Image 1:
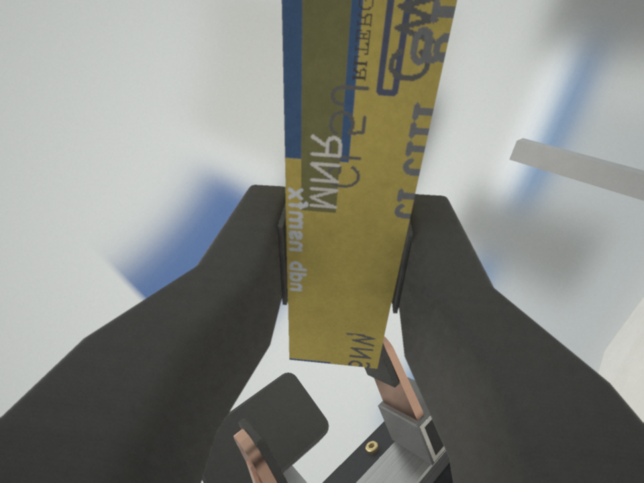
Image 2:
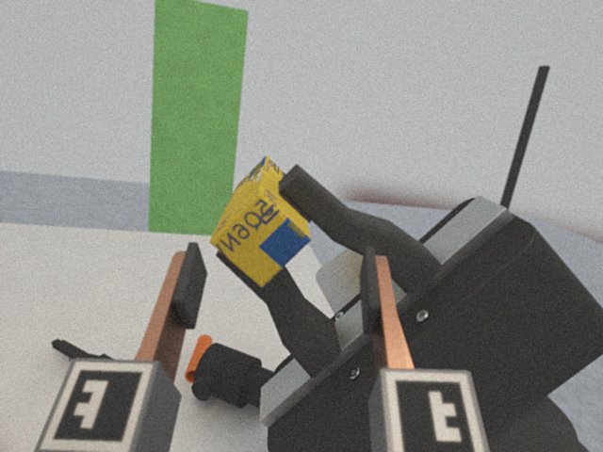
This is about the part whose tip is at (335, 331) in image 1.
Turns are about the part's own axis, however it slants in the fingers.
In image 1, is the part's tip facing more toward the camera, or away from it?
away
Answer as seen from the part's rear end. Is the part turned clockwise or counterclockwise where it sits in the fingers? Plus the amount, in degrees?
0°
